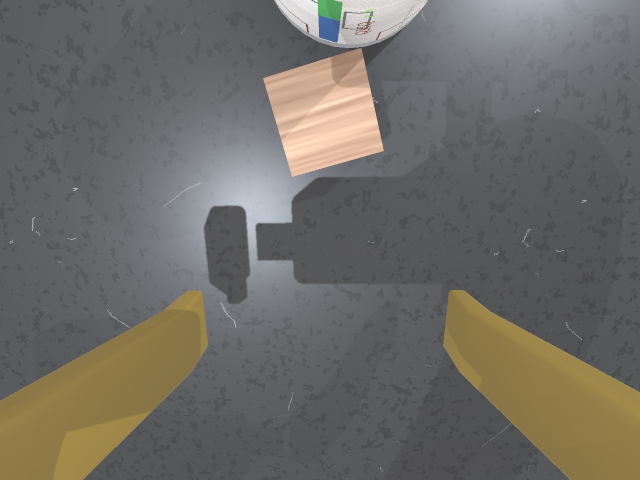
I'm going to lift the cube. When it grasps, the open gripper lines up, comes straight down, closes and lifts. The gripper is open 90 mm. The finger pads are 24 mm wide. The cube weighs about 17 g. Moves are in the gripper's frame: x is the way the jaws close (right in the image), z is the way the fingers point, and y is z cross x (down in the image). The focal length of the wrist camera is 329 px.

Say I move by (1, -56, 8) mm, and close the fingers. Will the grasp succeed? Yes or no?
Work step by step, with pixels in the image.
Open fingertips: (200, 165) and (455, 163)
Their height above the table: 20 mm
Way in: clear.
The fingers overlap it by 10 mm from their tips.
Width at the pads: 32 mm
Once gripped, the pads press on it about 5° from head-on.
Weight: about 17 g
Center of mass: (324, 119), 11 mm horizontally from the middle of where it's gripped
The pads can hold that.
Answer: Yes

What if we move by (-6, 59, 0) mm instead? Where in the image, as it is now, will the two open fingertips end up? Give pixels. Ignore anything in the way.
(206, 444) and (418, 445)

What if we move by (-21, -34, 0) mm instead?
(135, 232) and (393, 231)
